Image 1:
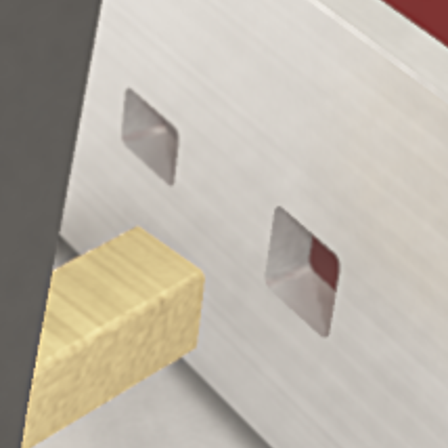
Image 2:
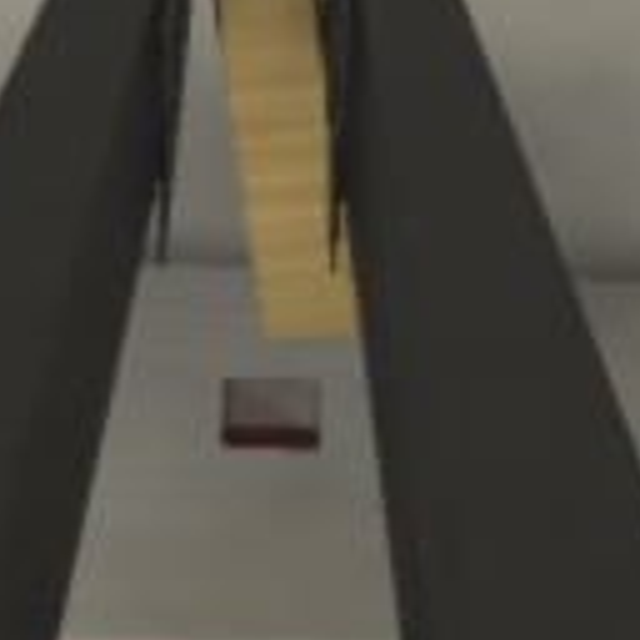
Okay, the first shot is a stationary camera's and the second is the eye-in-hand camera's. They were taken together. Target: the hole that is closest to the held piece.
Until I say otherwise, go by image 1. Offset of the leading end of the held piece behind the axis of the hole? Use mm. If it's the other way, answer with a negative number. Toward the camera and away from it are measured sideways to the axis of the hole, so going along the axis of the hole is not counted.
1.2

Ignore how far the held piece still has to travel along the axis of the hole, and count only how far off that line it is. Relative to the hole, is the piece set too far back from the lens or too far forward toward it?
Too far back from the lens, 1.2 mm.

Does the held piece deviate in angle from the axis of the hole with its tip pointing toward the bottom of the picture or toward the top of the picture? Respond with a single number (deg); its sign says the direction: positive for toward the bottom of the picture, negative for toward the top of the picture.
-7

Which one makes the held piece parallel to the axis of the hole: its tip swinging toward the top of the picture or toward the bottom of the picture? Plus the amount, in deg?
down, 7°

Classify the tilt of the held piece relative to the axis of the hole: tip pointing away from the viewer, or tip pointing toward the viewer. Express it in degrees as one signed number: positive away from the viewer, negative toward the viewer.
6

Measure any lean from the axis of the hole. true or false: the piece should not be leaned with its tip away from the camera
true
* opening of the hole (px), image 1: (301, 272)
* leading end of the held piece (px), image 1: (165, 287)
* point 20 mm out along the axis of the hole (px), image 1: (139, 336)
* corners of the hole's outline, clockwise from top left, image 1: (275, 201), (342, 259), (327, 343), (263, 284)
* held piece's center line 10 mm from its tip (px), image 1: (90, 330)
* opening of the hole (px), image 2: (272, 412)
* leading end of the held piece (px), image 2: (310, 303)
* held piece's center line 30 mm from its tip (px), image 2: (275, 40)
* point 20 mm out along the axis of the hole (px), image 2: (280, 249)
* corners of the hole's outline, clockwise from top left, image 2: (223, 376), (322, 380), (323, 451), (219, 447)
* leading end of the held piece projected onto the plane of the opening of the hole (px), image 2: (303, 424)
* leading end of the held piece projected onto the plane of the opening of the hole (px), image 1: (283, 242)

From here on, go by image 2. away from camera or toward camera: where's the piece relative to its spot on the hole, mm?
toward camera, 1.4 mm

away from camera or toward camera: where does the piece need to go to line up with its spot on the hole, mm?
away from camera, 1.4 mm

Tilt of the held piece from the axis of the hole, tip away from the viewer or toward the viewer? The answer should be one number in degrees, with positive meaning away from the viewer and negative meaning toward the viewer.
0
